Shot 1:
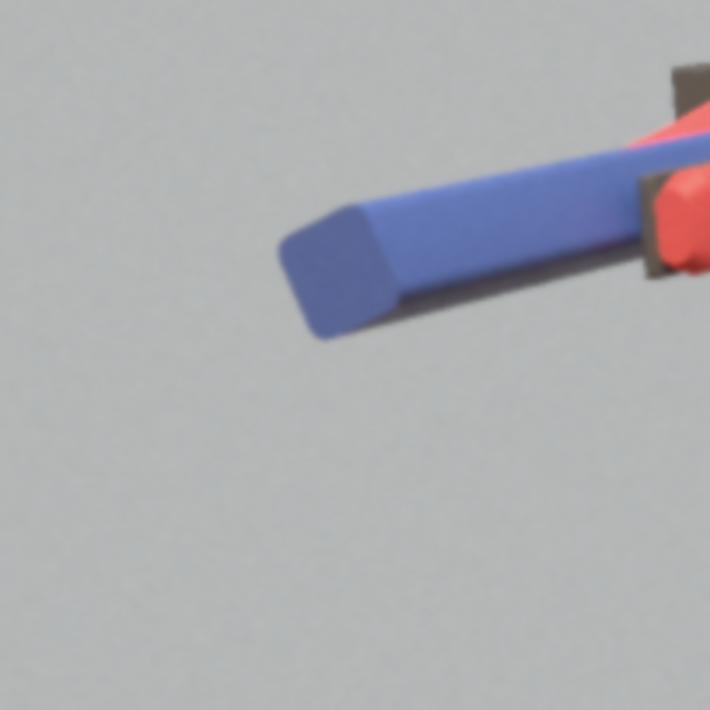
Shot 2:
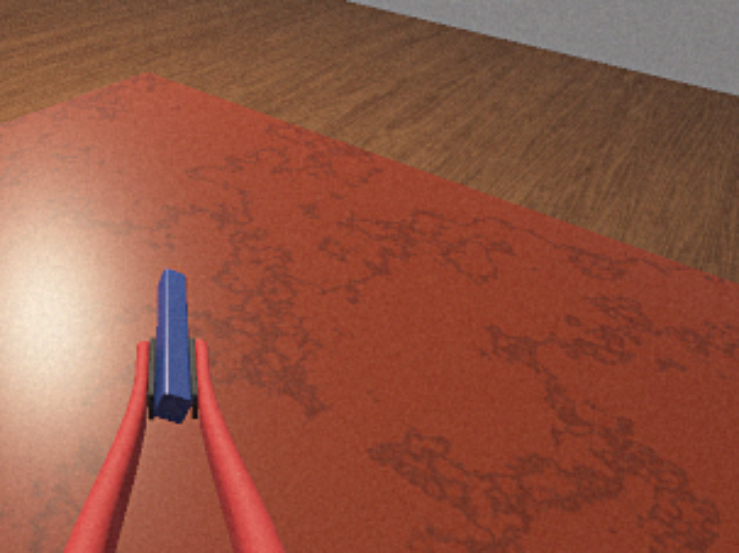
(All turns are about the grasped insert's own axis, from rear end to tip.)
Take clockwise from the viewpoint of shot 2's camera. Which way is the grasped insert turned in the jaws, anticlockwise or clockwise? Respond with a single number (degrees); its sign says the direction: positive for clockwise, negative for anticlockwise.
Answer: 21.8
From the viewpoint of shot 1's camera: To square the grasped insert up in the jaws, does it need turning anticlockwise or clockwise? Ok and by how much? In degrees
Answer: Clockwise, 21.8°
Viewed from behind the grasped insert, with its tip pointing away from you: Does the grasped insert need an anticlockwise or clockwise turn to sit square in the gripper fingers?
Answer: Anticlockwise
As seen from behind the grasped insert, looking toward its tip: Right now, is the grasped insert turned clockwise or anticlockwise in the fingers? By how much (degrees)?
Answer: Clockwise, 21.8°
